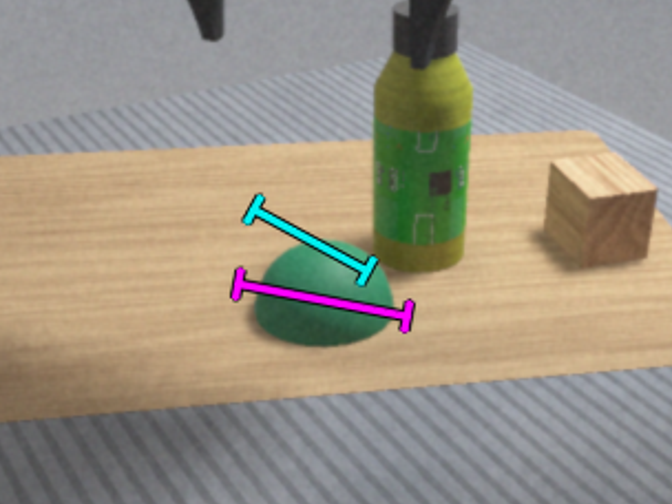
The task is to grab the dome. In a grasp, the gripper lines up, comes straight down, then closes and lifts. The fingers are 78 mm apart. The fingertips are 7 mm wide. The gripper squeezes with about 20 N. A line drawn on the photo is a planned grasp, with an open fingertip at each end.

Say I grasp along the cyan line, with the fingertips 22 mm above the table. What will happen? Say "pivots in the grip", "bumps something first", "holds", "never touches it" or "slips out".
bumps something first
